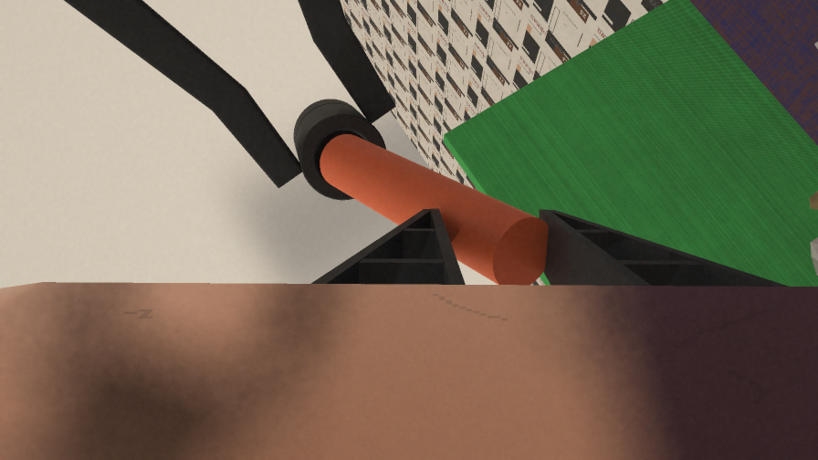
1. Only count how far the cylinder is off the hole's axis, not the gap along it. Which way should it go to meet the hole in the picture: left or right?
Right
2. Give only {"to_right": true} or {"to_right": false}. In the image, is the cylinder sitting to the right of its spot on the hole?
{"to_right": false}
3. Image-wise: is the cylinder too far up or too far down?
Too far up
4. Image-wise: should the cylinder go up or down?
Down
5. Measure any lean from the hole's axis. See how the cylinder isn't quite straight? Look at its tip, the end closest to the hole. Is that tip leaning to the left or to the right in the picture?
Left
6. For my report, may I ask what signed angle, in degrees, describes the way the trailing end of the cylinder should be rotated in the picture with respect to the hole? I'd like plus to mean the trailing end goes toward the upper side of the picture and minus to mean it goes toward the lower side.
+5°
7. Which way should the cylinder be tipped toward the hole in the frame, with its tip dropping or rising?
dropping
